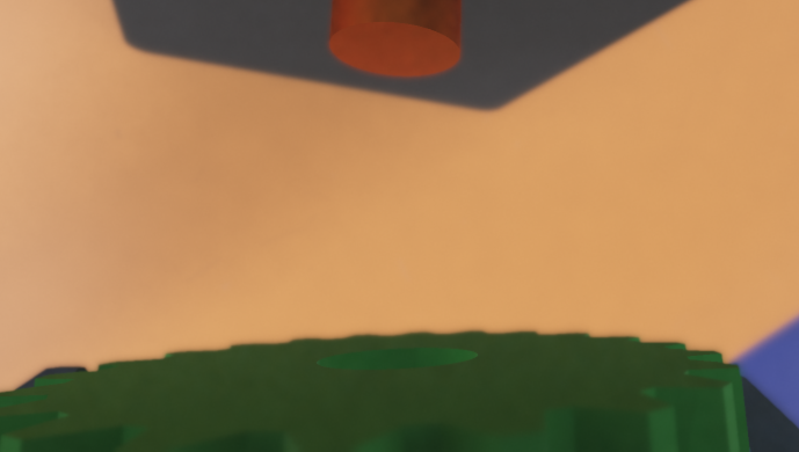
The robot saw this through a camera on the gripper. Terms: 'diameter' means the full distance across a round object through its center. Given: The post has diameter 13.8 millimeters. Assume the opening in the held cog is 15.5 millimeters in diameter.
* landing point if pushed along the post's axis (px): (410, 59)
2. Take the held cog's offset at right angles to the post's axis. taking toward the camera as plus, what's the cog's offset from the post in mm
-1 mm
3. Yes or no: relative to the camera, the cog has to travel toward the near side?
Yes
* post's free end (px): (396, 52)
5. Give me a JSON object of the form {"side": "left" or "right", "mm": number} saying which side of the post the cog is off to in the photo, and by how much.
{"side": "right", "mm": 2}
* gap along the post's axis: 31 mm
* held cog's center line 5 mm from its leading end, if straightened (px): (397, 411)
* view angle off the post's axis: 66 degrees
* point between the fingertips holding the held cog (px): (402, 385)
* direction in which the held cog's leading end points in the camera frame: [-0.03, -0.98, 0.20]
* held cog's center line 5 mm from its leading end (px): (398, 411)
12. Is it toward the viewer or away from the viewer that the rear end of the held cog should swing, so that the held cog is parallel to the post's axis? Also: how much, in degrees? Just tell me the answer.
0 degrees
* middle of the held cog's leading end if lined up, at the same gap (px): (382, 359)
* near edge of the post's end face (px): (396, 22)
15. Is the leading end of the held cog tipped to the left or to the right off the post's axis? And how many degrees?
2 degrees left
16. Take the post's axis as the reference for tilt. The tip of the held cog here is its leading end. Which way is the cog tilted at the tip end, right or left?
Left
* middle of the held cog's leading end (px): (399, 357)
